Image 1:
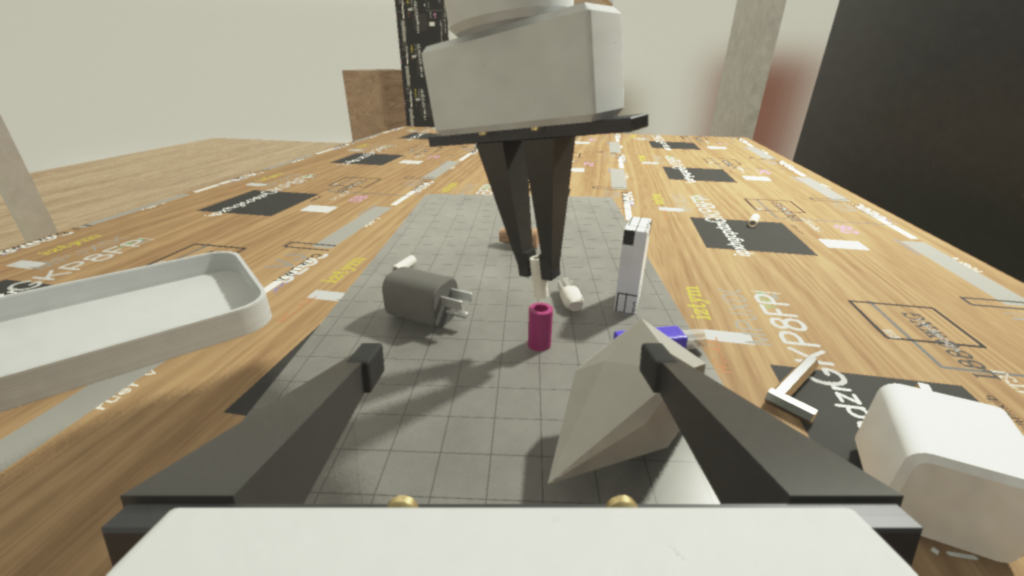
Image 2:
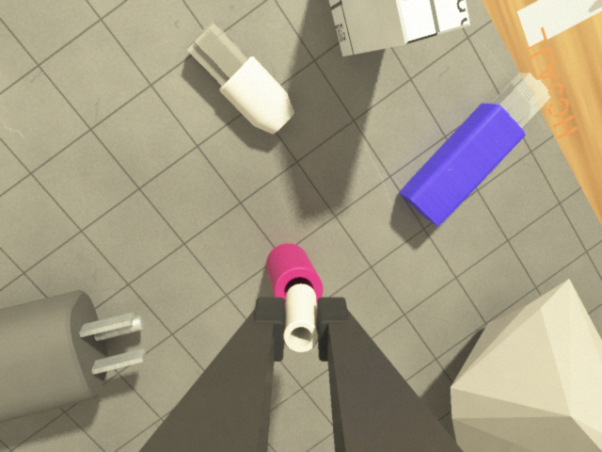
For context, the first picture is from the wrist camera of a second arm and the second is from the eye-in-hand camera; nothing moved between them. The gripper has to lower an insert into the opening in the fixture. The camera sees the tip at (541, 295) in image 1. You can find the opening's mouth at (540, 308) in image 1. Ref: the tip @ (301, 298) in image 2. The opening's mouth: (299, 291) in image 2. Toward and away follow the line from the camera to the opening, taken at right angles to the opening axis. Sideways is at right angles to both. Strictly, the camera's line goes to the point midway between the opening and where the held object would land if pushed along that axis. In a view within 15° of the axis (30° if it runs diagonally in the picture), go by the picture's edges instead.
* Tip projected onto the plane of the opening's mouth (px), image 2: (297, 288)
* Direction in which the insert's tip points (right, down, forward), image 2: [0.00, -0.27, 0.96]
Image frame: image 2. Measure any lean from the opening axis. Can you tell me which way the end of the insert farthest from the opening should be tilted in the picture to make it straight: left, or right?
Right
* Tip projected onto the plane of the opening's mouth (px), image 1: (540, 307)
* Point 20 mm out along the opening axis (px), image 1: (542, 279)
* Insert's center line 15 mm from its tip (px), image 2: (301, 320)
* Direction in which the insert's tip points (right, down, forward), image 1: [0.13, 0.91, 0.38]
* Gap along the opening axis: 8.0 mm
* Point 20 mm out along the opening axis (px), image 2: (310, 317)
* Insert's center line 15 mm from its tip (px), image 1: (538, 273)
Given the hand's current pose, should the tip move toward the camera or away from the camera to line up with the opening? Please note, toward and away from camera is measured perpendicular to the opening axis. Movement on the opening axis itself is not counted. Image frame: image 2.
Away
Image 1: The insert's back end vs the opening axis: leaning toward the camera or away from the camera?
Away
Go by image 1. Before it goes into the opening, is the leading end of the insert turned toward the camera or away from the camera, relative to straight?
toward
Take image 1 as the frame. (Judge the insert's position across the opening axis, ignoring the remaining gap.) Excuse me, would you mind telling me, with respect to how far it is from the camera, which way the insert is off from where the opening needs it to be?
Too far from the camera
